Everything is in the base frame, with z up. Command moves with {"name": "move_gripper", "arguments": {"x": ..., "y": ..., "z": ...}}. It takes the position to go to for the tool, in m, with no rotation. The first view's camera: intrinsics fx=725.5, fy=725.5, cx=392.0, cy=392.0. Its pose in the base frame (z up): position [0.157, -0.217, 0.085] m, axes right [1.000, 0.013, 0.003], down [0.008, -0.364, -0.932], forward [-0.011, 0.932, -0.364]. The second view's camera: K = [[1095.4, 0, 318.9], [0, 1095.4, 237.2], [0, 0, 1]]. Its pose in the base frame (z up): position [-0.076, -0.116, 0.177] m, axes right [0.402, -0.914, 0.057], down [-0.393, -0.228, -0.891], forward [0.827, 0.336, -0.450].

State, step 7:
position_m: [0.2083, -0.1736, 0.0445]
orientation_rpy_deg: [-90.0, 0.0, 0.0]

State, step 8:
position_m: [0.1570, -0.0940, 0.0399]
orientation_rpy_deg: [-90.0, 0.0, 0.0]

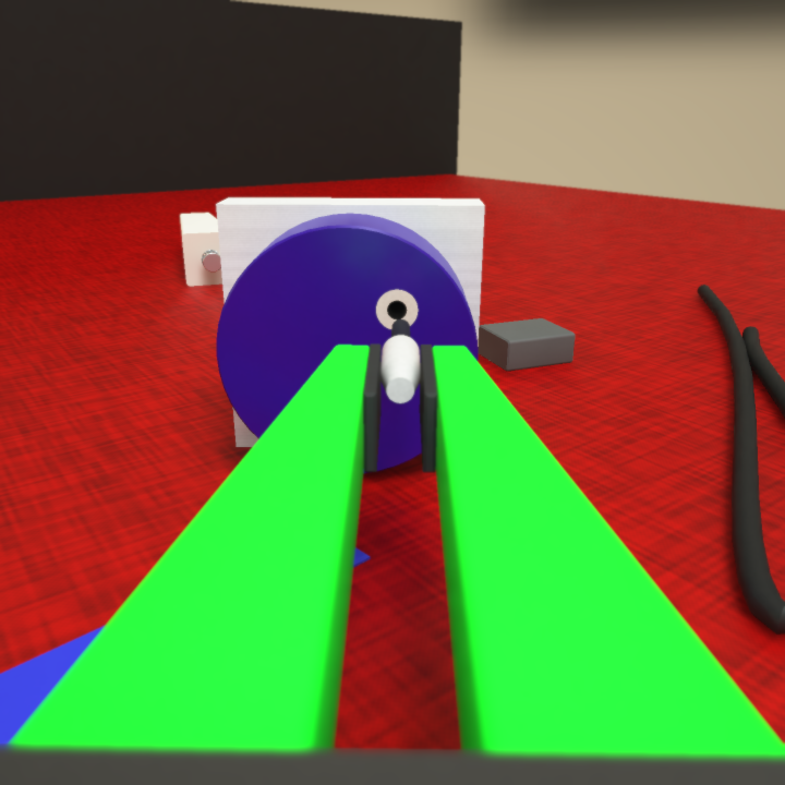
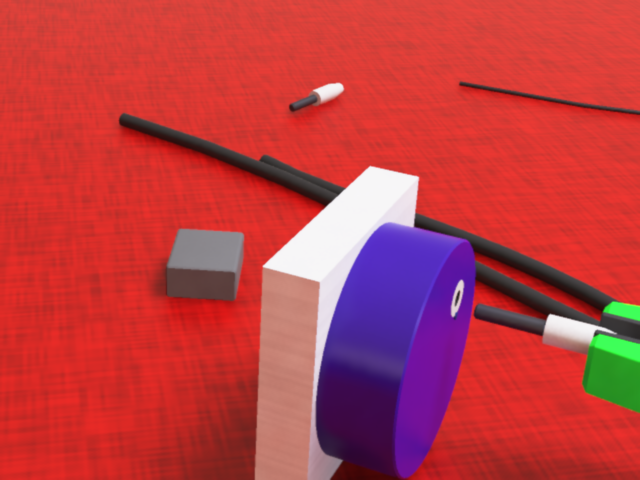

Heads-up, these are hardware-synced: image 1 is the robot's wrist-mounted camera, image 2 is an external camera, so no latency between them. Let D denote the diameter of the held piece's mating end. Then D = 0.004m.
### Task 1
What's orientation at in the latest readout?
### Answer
[-90.0, 0.0, 0.0]
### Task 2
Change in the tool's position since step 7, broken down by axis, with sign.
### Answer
[-0.0513, 0.0796, -0.0046]
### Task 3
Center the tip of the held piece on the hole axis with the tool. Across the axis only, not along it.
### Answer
{"name": "move_gripper", "arguments": {"x": 0.1561, "y": -0.0940, "z": 0.0425}}
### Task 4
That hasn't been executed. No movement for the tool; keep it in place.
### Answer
{"name": "move_gripper", "arguments": {"x": 0.1570, "y": -0.0940, "z": 0.0399}}
